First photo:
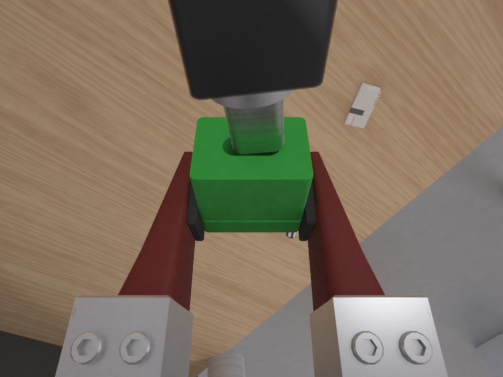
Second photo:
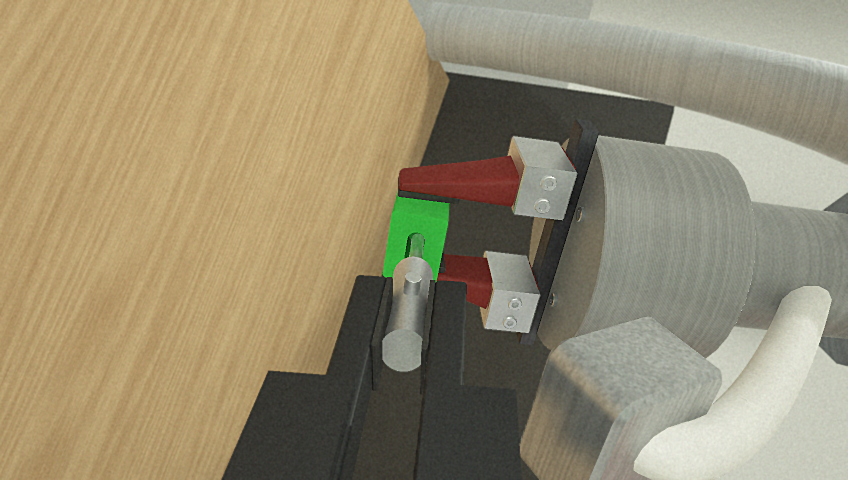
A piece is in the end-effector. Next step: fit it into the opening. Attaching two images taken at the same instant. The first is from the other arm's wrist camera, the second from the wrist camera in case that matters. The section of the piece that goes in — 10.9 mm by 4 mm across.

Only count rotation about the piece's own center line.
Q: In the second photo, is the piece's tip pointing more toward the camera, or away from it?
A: Away

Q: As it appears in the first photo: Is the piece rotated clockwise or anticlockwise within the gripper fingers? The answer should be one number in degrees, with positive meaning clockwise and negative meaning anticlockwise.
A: 6.0

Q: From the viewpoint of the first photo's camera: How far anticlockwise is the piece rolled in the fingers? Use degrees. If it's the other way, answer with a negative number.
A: -6.0

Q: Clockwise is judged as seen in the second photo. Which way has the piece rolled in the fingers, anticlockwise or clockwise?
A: Clockwise
